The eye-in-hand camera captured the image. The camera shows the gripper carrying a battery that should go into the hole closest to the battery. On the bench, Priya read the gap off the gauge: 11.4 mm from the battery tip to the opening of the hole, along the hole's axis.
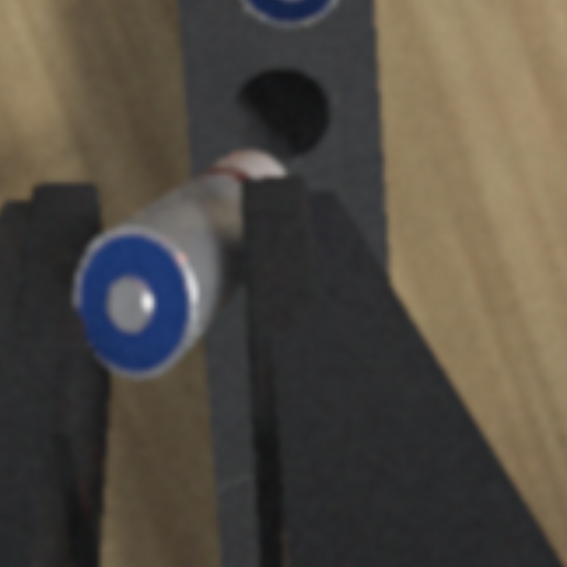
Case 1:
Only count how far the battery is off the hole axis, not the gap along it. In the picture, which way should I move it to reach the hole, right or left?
right

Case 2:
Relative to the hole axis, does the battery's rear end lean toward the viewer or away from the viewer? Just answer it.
Toward

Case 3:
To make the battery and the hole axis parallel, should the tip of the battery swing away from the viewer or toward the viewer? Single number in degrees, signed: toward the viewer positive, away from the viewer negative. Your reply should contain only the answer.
29

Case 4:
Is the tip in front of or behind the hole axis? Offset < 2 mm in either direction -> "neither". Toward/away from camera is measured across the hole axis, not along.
Behind

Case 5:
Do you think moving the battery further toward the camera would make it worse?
No

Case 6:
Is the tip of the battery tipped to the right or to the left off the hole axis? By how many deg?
13 degrees right
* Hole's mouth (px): [281, 113]
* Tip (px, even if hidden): [251, 200]
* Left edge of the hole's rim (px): [233, 118]
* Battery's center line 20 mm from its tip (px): [208, 237]
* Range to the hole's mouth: 15.0 cm
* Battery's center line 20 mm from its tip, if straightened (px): [263, 340]
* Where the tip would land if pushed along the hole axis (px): [245, 139]
